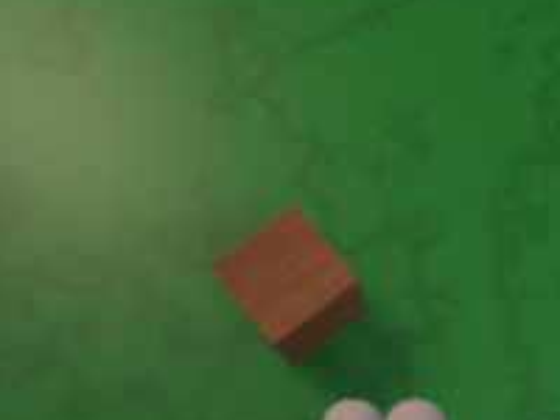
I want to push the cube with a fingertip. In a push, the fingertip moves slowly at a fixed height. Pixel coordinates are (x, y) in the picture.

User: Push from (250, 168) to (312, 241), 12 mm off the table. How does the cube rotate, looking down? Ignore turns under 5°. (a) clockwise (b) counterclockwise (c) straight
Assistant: a
